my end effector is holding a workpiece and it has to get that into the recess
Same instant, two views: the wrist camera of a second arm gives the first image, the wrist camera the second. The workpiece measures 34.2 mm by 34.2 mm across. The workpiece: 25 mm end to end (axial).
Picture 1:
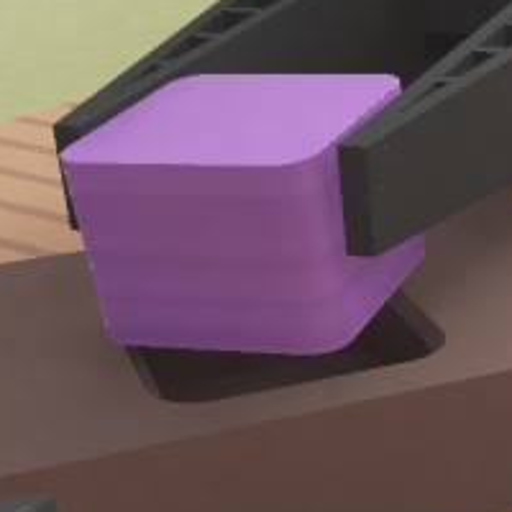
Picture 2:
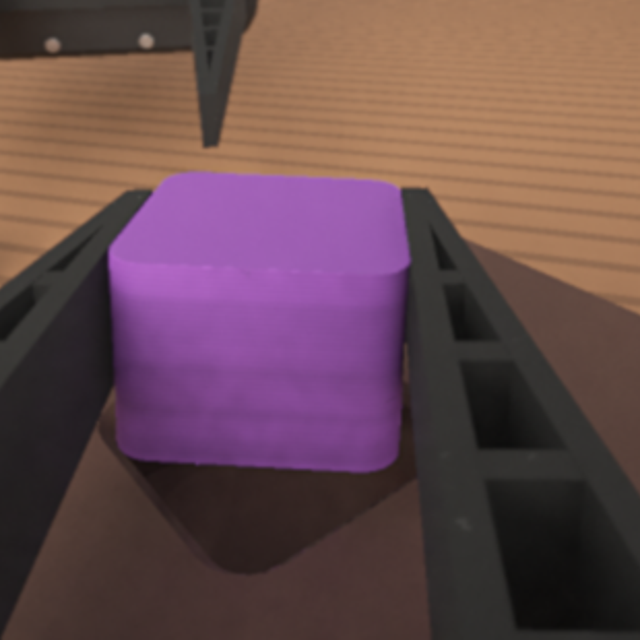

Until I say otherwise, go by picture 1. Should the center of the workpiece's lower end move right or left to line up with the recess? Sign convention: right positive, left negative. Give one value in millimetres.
-0.3
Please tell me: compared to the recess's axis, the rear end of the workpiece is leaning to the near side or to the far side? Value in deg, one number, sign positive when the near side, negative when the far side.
2.2
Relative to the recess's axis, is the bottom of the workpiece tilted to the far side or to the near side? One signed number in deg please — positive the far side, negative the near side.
2.2
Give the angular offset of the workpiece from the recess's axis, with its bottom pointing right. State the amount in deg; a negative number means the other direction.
4.7
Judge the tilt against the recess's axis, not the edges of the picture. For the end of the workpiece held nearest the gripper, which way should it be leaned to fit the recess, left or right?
right
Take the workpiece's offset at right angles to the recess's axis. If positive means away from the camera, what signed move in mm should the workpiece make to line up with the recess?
+1.3 mm
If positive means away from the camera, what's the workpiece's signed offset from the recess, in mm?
-1.3 mm
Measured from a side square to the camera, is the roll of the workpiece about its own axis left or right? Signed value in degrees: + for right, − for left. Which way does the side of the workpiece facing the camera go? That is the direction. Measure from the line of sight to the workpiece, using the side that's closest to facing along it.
-30.4
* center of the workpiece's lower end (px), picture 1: [273, 291]
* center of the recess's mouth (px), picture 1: [274, 324]
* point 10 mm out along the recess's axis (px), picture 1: [267, 256]
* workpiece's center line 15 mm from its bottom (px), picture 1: [251, 187]
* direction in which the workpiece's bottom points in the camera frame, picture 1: [0.08, 0.86, 0.50]
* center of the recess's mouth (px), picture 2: [277, 423]
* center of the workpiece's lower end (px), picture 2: [269, 385]
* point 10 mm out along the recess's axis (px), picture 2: [273, 361]
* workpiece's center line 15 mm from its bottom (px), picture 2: [270, 284]
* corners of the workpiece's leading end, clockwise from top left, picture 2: [174, 320], [390, 331], [400, 474], [106, 458]
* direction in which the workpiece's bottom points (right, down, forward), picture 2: [-0.03, 0.97, 0.26]
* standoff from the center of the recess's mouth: 5.5 mm
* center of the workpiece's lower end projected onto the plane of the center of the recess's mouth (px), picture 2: [271, 418]
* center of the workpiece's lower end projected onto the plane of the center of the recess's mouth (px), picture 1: [277, 328]
